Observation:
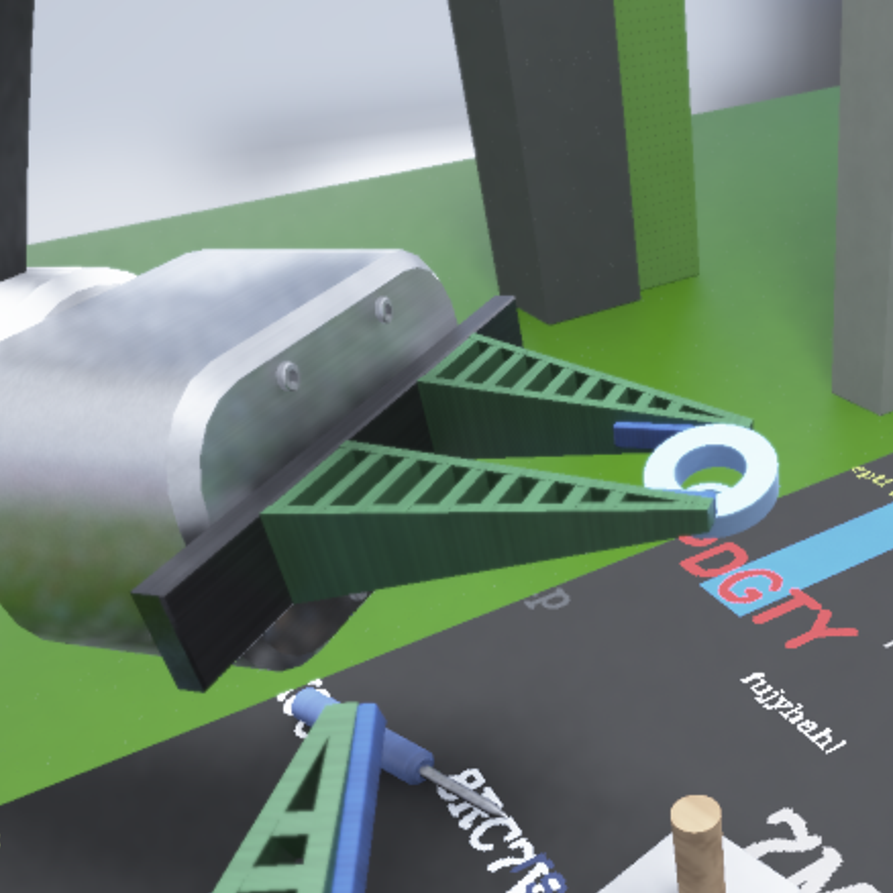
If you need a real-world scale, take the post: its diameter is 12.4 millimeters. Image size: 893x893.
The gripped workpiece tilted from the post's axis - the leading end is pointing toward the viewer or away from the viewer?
Away
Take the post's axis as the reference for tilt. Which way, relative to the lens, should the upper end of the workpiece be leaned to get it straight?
Away from the lens
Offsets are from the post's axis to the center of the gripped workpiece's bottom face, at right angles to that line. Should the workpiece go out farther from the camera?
Yes
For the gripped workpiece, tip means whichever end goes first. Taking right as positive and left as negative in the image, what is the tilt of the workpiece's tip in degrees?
5°
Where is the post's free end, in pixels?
[695, 813]
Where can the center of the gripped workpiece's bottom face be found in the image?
[713, 491]
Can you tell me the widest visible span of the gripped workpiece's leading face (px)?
131 px
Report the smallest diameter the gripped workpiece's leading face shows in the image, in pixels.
91 px
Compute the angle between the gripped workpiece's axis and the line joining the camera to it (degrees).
47°
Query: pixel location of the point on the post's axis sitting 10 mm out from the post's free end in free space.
[693, 784]
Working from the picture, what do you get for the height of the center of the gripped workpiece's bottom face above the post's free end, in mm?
89.0 mm
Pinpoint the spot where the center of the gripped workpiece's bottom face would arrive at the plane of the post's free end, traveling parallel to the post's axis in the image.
[731, 819]
